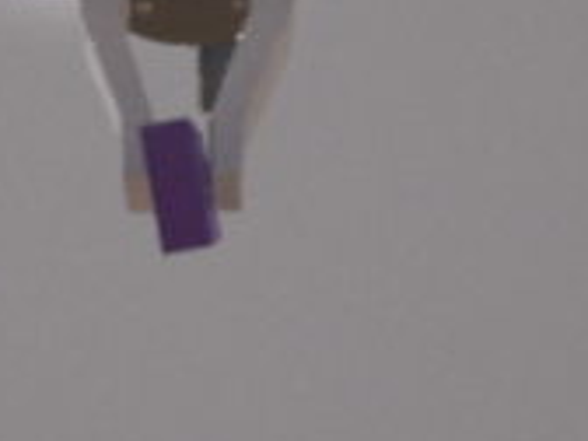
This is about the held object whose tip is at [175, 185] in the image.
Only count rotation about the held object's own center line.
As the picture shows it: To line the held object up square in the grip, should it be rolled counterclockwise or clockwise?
Clockwise

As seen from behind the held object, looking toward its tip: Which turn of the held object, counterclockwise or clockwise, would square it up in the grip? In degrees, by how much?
9° counterclockwise

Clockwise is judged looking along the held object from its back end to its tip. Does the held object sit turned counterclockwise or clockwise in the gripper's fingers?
Clockwise

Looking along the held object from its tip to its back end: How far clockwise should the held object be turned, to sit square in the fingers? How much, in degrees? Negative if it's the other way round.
9
